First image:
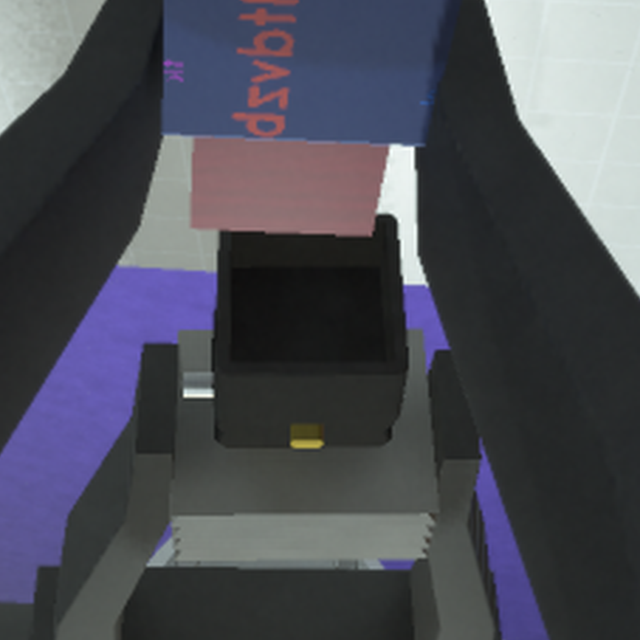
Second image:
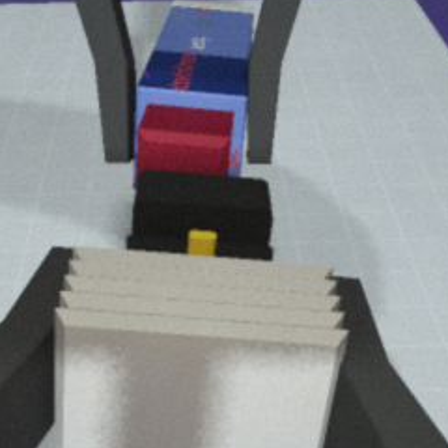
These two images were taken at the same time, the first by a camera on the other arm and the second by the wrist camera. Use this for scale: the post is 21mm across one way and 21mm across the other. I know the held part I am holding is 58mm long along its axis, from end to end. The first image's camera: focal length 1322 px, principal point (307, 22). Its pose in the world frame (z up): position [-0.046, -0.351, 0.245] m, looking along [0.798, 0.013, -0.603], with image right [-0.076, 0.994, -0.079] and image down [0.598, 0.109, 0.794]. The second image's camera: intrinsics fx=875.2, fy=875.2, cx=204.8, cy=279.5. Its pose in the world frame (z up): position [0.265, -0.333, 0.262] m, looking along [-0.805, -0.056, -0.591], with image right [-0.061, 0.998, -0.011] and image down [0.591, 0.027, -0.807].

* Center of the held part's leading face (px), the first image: (310, 288)
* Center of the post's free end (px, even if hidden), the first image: (280, 170)
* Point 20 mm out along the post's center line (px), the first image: (269, 262)
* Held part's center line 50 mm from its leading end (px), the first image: (300, 451)
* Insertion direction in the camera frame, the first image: [0.08, -0.69, -0.72]
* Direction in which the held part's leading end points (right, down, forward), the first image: [0.03, -0.68, -0.73]
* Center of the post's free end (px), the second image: (180, 180)
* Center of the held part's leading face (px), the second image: (199, 231)
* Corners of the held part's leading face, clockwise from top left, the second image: (138, 167), (270, 178), (255, 290), (133, 280)
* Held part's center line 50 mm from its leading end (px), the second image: (194, 384)
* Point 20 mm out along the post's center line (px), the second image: (172, 217)
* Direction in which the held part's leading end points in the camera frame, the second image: [0.01, -0.51, 0.86]
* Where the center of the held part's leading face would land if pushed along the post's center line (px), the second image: (206, 181)
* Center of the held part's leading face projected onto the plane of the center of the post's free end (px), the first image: (328, 174)
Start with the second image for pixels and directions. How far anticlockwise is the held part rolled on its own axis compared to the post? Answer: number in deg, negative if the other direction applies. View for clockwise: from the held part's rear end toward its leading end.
-0.6
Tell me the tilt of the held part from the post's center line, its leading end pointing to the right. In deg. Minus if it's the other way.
-3.3
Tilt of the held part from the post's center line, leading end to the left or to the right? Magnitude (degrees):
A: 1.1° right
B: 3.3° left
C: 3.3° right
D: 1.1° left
B
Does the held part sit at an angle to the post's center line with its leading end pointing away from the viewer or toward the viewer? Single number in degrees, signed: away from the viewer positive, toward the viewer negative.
-0.8
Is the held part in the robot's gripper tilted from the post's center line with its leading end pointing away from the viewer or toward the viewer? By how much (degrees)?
Toward, 0.8°
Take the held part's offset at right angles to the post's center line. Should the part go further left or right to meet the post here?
left
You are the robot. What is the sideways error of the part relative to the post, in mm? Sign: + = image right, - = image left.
+5.8 mm
